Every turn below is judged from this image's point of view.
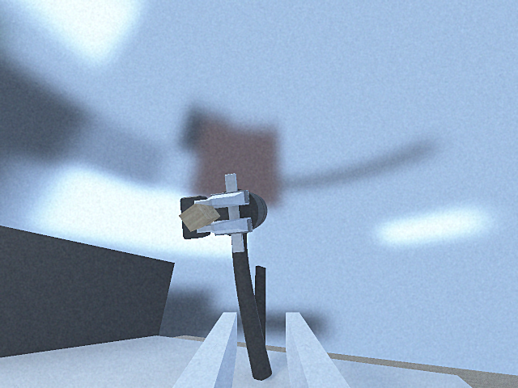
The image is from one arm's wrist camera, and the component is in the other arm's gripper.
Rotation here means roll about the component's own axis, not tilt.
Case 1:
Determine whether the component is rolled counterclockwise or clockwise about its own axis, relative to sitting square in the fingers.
Counterclockwise
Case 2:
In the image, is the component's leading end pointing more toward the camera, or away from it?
Toward
